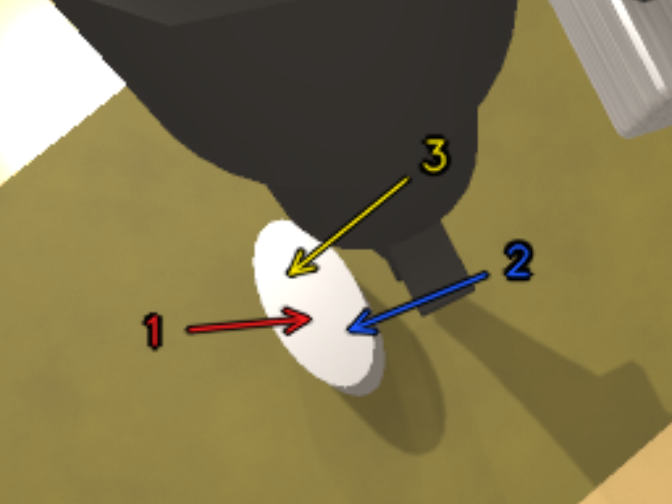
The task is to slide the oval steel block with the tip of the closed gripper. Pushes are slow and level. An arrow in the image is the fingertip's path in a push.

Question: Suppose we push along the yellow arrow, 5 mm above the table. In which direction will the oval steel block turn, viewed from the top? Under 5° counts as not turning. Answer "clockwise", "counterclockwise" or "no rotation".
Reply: counterclockwise
